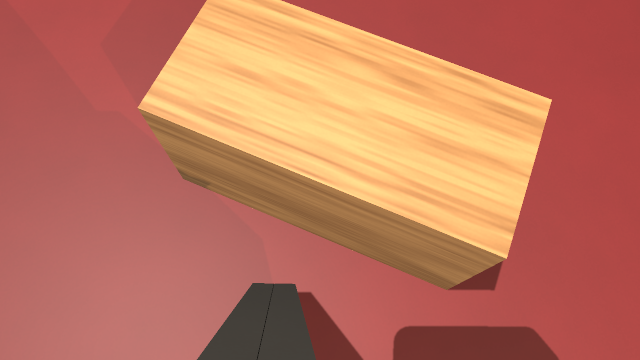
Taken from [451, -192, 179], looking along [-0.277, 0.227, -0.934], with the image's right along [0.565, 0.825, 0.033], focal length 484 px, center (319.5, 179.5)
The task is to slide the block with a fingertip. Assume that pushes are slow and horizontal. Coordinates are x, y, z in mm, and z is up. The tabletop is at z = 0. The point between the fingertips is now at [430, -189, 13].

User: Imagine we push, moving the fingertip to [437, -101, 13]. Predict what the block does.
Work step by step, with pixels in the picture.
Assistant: The push goes from [274, 303] to [486, 183].
In the picture, it goes mostly right.
The center of mass is at [341, 144]. Projected to the push's height, it's at [338, 162].
The push's line passes below the center of mass.
Pushing right, below the center of mass, turns it counterclockwise.
Answer: It slides, and turns counterclockwise by about 35° (seen from above).

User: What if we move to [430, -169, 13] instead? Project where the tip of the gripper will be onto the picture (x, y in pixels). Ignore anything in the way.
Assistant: [322, 270]

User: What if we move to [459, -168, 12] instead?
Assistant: [375, 343]

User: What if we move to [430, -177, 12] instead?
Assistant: [304, 283]
